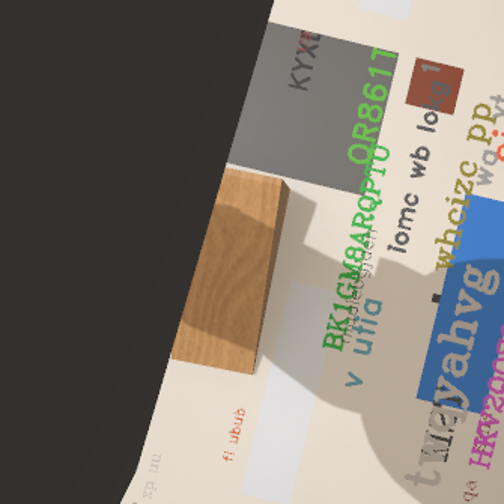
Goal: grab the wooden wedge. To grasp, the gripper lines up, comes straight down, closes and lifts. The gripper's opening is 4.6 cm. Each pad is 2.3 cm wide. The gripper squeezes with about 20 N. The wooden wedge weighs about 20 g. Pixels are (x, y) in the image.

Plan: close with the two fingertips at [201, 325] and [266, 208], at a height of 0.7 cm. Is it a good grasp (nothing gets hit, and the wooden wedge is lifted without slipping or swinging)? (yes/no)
no
